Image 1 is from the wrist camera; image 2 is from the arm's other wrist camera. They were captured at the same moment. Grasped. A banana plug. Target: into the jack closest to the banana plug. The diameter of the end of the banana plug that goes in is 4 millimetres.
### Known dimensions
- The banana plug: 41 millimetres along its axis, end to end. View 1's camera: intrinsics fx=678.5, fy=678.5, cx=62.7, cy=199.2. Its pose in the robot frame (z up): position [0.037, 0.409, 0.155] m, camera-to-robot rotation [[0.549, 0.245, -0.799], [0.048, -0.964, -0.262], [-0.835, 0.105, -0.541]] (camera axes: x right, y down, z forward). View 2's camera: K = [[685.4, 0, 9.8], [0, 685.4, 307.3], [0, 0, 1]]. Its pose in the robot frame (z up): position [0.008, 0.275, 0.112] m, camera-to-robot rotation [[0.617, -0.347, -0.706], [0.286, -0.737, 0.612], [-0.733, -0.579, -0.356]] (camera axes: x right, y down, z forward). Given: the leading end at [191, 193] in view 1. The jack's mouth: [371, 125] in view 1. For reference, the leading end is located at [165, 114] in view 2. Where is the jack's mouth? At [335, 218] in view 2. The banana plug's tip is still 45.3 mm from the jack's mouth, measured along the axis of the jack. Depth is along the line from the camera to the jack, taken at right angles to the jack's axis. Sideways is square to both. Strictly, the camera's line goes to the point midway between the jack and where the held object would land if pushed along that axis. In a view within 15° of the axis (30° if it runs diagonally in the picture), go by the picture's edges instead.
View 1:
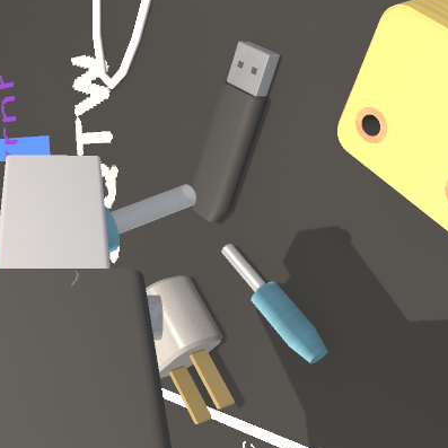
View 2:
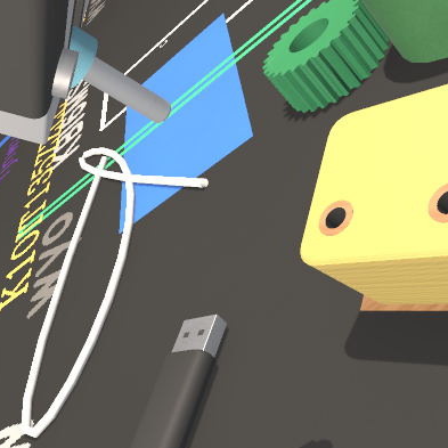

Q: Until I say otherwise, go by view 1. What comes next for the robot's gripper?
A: It's lined up and straight, so slide it straight in.
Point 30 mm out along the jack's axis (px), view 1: [257, 168]
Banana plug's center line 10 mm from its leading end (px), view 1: [145, 211]
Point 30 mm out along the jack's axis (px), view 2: [227, 153]
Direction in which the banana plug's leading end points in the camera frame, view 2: [0.85, 0.34, 0.41]
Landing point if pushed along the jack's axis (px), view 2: [336, 216]
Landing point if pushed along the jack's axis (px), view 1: [372, 124]
